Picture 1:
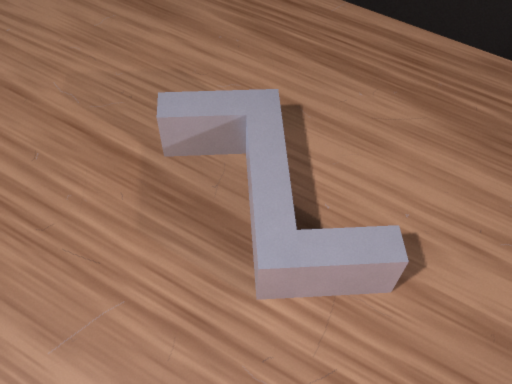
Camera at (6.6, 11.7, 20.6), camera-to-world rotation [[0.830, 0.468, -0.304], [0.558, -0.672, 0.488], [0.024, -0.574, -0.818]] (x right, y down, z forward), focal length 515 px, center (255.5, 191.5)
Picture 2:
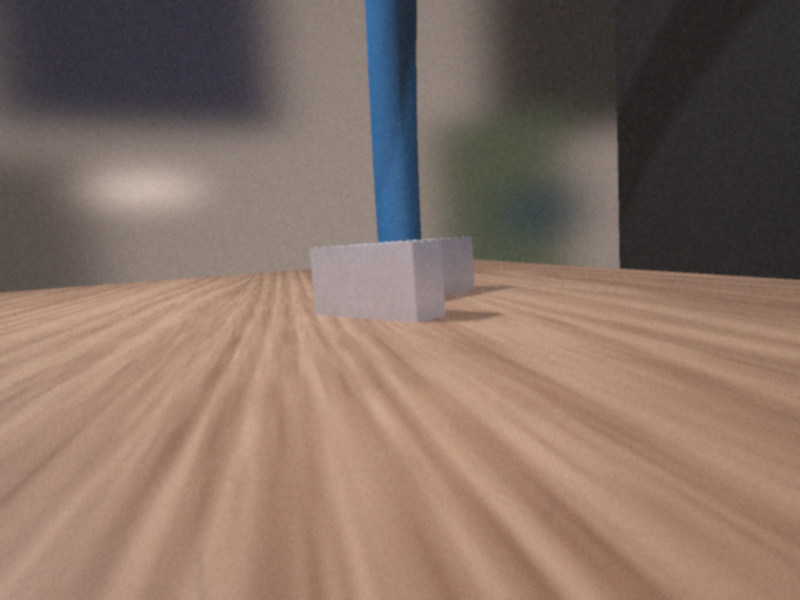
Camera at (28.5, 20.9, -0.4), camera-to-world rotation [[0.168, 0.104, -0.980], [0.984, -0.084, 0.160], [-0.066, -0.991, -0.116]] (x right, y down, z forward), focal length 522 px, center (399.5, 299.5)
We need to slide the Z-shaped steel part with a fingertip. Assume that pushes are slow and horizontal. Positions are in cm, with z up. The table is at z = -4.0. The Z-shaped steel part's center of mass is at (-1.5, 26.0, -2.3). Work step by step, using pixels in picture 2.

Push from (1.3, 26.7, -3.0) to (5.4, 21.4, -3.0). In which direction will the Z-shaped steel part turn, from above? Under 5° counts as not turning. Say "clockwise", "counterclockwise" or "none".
Center of mass: (402, 271)
Path: (424, 286) to (326, 303)
Looking along the push, its line passes 2.6 cm left of the center of mass.
Pushing on the left turns it clockwise.
Answer: clockwise
